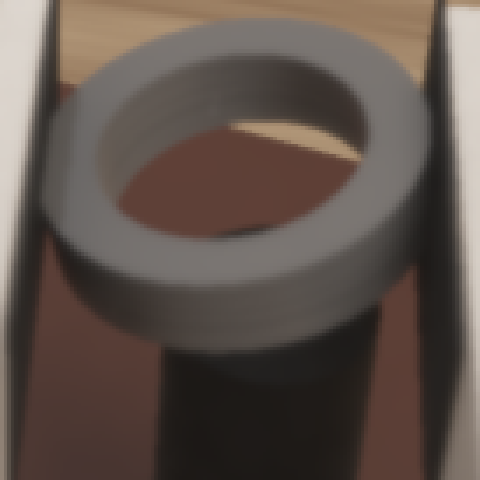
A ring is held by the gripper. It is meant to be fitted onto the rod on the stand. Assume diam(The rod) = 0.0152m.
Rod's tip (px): (274, 282)
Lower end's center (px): (244, 211)
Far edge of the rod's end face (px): (279, 226)
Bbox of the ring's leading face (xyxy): [54, 85, 437, 354]
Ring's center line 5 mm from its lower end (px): (233, 155)
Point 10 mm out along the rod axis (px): (285, 176)
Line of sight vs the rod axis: 45°
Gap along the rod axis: 8.6 mm
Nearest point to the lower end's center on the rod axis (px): (283, 191)
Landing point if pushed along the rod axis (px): (236, 302)
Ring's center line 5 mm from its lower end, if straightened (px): (249, 156)

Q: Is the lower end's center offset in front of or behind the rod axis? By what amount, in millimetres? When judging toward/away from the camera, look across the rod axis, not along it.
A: In front, 2.3 mm

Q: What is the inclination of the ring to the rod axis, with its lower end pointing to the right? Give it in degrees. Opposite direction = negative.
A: 12

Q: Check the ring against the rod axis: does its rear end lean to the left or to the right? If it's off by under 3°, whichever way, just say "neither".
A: Left

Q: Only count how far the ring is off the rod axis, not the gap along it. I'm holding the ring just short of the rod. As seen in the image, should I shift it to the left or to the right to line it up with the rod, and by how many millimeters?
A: To the right, 2.5 mm
